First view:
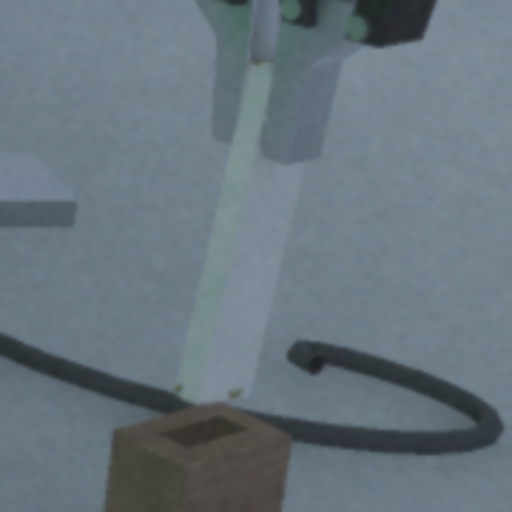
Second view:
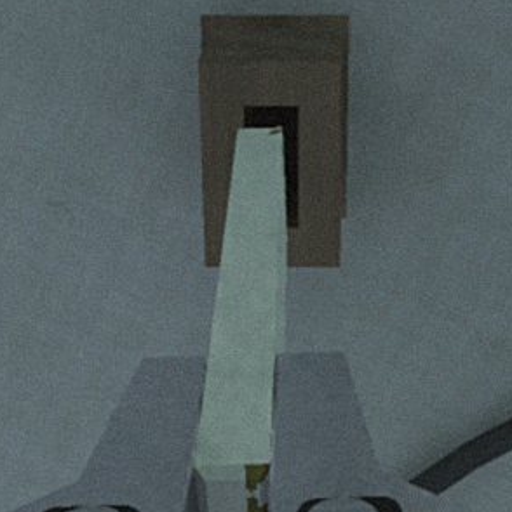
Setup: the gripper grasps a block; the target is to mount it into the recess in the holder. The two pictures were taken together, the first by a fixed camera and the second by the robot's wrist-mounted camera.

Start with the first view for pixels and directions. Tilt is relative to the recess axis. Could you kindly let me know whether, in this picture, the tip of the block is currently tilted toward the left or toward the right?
The tip is tilted toward the left.
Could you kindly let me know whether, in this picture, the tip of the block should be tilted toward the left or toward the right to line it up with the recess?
The tip should be tilted toward the right.
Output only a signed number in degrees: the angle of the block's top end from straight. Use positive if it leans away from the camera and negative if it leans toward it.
6
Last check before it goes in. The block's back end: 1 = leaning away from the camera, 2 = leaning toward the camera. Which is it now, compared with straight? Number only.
1
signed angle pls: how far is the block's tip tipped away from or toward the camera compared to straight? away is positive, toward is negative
-6°
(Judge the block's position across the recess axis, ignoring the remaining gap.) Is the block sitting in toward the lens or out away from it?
in
